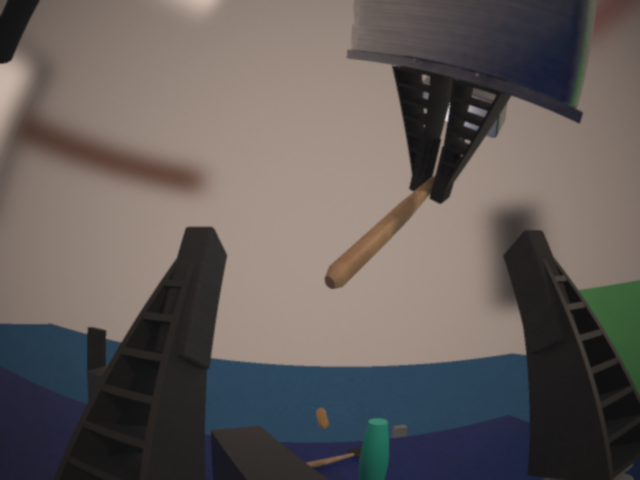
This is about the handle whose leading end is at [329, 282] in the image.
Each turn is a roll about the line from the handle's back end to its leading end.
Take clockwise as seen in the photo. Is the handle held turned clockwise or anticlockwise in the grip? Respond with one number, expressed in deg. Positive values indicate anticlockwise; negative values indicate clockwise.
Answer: 0
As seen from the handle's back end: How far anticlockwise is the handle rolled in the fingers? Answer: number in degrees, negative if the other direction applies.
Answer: 0
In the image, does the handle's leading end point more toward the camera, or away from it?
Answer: toward
